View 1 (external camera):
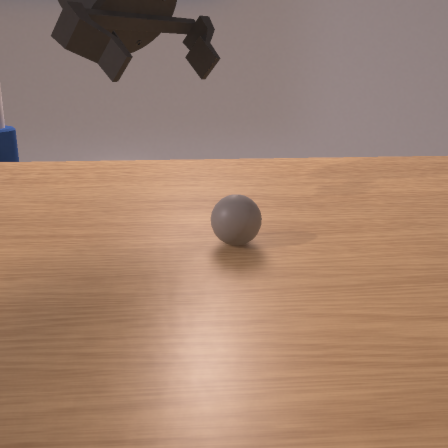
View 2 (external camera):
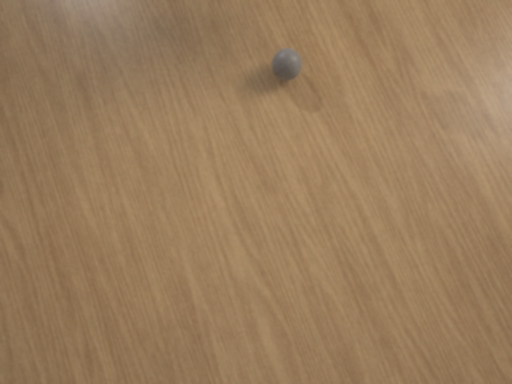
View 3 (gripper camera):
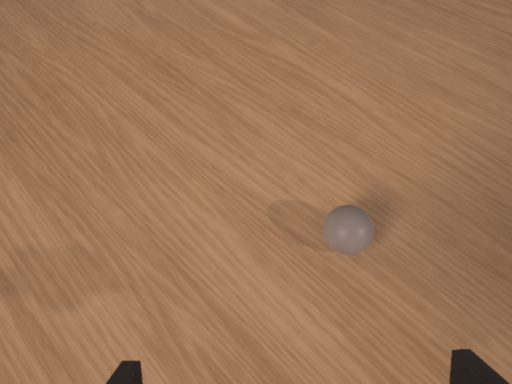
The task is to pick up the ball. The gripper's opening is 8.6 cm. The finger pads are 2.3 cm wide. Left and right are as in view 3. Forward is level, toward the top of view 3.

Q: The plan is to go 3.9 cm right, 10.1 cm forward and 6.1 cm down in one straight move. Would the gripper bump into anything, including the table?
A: No
